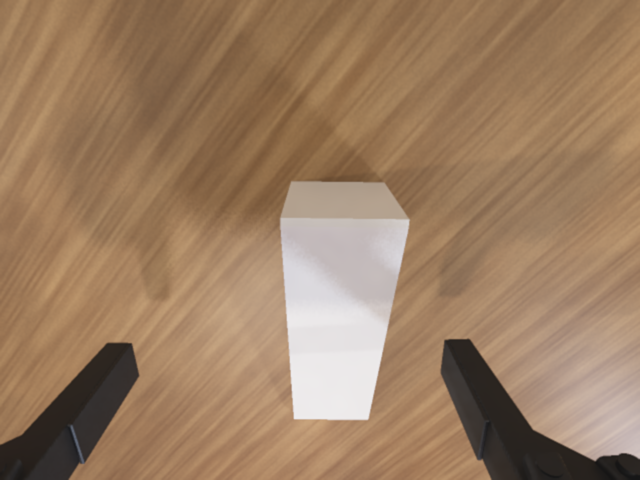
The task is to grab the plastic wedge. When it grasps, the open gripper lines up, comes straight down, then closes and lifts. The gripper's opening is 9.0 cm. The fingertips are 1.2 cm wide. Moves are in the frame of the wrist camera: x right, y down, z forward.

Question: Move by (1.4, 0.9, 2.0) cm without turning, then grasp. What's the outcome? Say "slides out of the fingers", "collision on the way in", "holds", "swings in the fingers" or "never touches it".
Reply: holds

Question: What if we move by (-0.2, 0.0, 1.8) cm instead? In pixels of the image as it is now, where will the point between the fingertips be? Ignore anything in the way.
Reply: (285, 342)

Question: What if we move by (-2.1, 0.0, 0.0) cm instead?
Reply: (216, 357)
